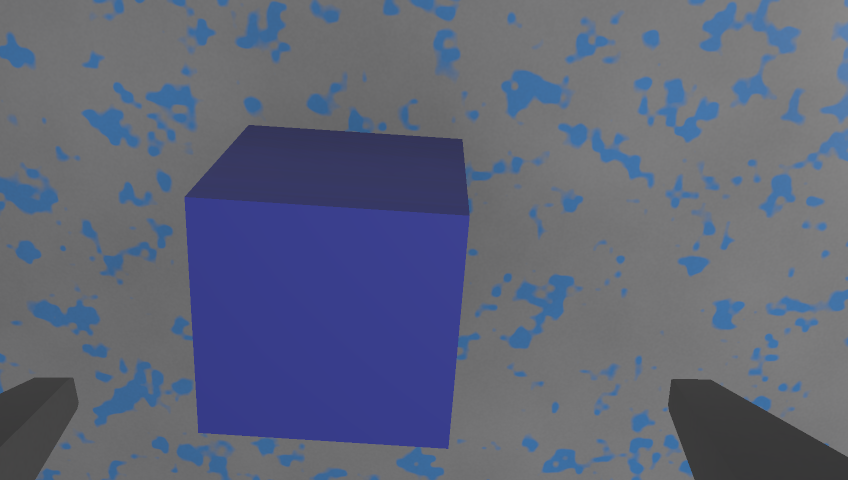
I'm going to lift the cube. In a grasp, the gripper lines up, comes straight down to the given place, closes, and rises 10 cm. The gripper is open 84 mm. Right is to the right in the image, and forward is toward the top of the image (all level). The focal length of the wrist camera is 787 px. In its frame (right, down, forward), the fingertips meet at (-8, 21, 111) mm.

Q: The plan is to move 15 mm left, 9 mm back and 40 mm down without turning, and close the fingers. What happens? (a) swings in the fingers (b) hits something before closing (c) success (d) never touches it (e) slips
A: c

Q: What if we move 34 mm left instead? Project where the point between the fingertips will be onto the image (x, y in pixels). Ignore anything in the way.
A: (134, 388)

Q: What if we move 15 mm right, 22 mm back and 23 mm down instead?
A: (467, 424)

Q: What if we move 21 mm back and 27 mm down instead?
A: (385, 404)

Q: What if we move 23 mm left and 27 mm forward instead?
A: (190, 213)

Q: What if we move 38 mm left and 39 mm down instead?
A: (187, 271)
